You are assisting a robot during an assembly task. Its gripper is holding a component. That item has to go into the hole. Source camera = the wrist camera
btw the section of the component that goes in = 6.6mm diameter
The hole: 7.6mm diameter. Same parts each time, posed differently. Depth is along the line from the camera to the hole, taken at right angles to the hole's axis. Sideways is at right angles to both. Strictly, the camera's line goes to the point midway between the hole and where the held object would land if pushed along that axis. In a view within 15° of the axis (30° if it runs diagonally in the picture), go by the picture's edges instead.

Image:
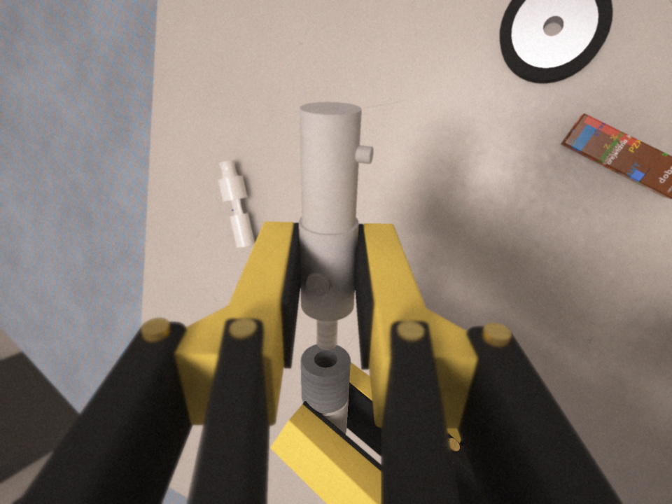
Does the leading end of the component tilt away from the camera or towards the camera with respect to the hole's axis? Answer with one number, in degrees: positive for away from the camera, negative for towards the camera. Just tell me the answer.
0

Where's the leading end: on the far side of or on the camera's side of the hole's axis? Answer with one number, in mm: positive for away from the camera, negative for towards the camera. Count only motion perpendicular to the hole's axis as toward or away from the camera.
0.2

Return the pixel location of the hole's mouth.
(325, 359)

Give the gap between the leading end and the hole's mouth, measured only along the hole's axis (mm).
6.7

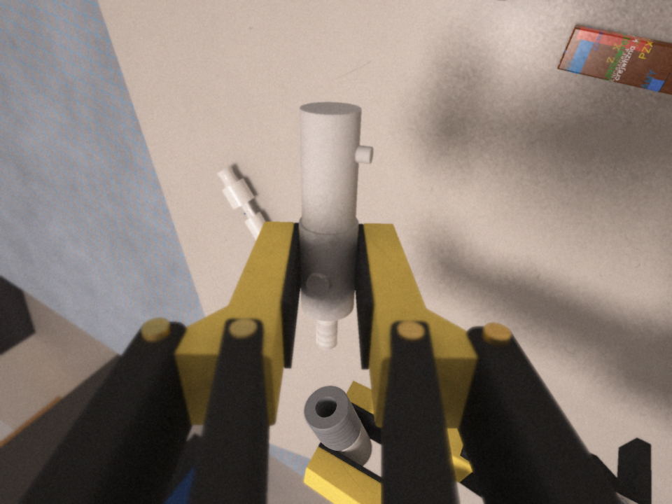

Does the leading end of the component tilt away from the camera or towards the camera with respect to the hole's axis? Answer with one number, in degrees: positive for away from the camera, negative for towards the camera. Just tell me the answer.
-3

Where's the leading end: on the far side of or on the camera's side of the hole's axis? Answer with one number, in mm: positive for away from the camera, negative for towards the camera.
4.3

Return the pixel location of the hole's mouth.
(326, 406)

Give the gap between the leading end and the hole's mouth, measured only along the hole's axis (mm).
23.1
